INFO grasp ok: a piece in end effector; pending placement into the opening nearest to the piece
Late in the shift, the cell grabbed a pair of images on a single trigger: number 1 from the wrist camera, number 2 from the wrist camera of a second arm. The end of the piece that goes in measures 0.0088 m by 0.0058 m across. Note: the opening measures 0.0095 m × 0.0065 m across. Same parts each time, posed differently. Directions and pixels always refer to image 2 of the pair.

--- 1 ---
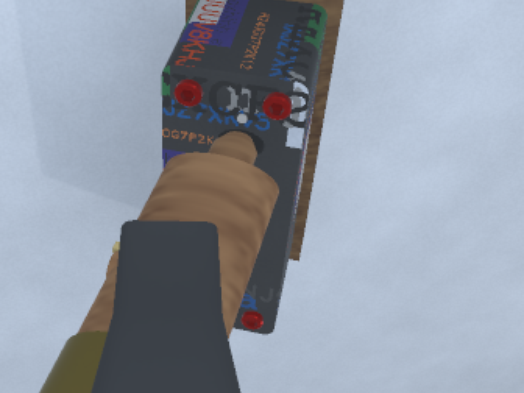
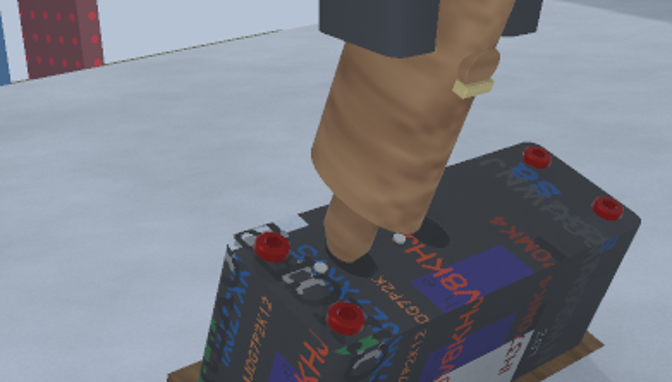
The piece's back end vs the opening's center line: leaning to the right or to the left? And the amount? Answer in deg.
right, 3°

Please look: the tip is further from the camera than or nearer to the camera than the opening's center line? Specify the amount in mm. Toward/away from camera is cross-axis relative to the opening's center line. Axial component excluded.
nearer, 2.2 mm

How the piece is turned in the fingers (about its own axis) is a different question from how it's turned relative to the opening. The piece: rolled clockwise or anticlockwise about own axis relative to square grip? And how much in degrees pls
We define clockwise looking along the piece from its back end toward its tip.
0°
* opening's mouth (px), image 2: (351, 257)
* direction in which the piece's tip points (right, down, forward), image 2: [-0.26, 0.75, 0.61]

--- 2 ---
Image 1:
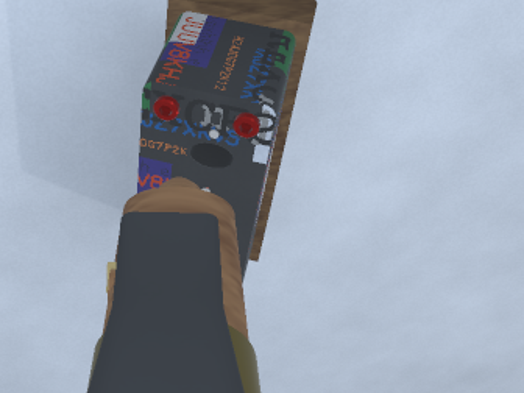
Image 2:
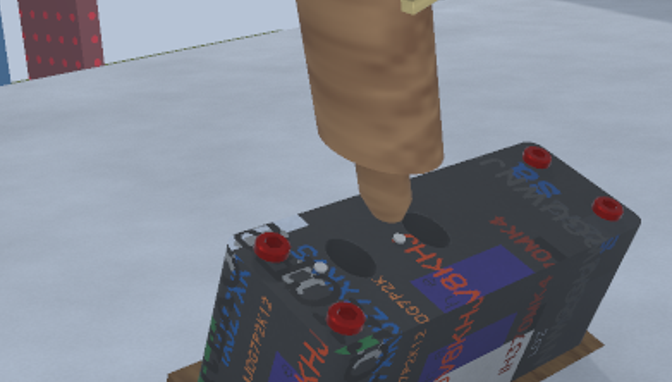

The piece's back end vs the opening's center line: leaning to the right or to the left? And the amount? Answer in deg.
left, 20°

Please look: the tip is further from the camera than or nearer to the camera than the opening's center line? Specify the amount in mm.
nearer, 2.8 mm

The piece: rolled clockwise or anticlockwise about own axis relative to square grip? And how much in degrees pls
clockwise, 2°
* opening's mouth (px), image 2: (351, 257)
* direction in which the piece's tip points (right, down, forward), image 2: [0.13, 0.78, 0.61]

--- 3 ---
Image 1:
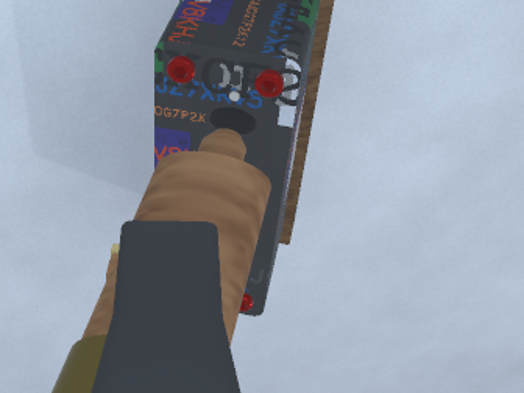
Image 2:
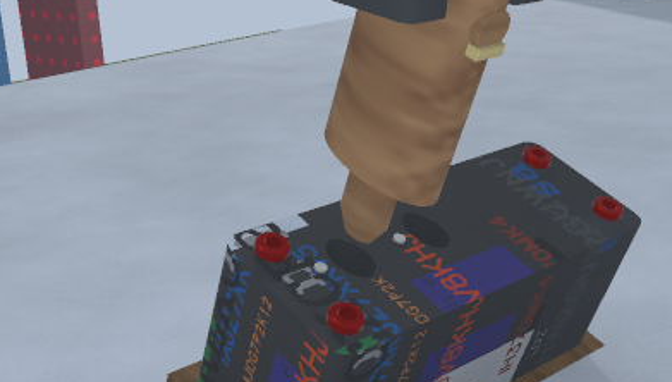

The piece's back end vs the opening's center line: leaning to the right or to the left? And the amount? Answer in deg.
0°

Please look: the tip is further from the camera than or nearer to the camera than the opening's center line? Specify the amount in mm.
0.0 mm

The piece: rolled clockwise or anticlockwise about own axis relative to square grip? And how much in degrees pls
0°
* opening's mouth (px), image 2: (351, 257)
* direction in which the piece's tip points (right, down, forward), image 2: [-0.22, 0.79, 0.57]
